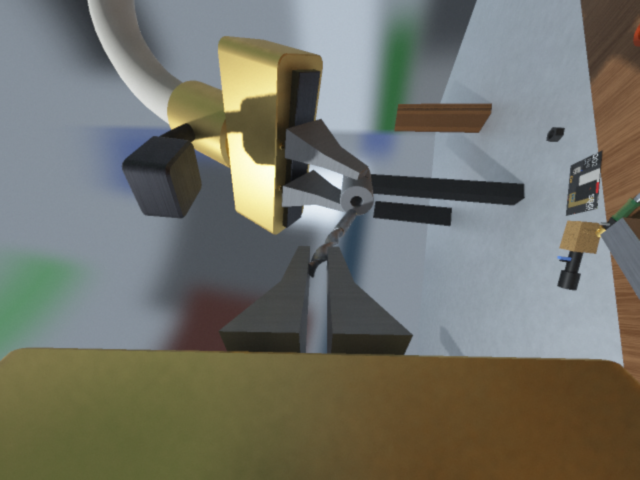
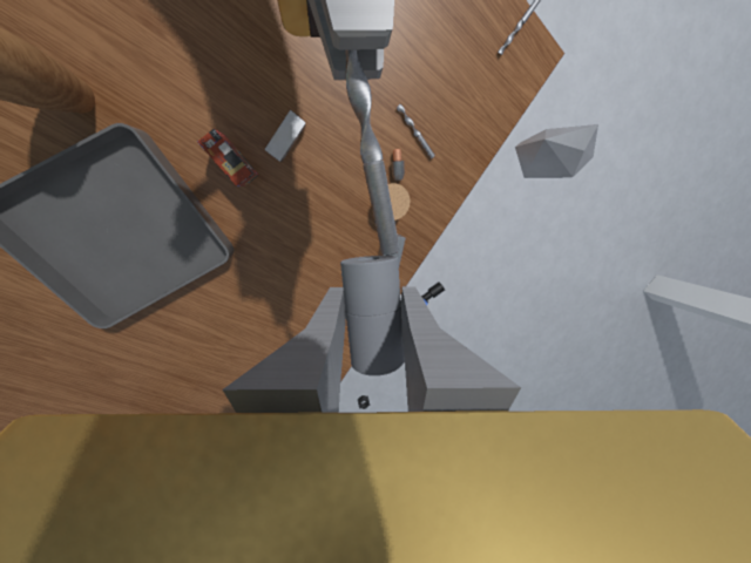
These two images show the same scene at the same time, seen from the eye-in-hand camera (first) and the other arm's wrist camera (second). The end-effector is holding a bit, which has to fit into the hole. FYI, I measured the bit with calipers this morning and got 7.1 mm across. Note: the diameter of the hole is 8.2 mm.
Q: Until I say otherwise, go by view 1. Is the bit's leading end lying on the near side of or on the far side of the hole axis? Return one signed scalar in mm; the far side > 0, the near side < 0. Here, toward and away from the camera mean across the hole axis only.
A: 8.2

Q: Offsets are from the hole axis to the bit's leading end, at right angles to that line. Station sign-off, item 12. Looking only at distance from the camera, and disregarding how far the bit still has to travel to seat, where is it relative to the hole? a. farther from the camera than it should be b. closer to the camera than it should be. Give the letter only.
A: a

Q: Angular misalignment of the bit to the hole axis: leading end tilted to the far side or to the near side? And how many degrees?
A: Far side, 11°

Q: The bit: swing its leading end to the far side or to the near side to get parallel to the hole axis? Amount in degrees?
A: Near side, 11°

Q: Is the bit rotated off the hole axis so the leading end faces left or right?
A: Right

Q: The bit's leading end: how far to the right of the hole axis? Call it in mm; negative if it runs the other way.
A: -3.0

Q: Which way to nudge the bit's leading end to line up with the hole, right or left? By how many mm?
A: Right, 3.0 mm
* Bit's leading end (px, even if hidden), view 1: [352, 213]
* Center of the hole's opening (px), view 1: [356, 201]
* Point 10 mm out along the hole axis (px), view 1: [356, 209]
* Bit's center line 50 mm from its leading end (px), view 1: [328, 246]
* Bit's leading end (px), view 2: [390, 252]
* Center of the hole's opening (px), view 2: [369, 259]
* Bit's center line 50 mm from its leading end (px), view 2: [360, 101]
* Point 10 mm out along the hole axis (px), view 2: [366, 233]
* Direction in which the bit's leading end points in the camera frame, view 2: [0.21, 0.87, 0.45]
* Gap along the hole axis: 2.0 mm
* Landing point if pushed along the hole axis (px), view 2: [391, 257]
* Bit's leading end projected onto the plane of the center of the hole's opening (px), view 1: [352, 212]

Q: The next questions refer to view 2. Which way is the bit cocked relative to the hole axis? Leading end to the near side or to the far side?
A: Far side

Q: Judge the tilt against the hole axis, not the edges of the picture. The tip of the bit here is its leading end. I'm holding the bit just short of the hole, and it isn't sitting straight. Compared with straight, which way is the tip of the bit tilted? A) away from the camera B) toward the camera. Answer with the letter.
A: A
